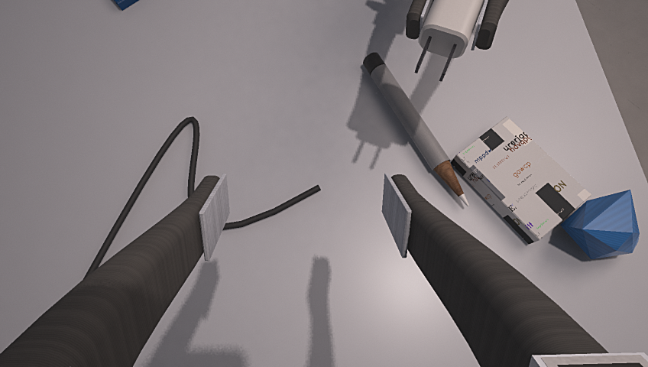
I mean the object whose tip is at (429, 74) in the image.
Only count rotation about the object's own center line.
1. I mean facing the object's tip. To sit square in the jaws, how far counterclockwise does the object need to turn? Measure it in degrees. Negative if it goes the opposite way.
8.4
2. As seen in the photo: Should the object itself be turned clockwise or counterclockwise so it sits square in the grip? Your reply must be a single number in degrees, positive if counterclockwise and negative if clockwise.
8.4
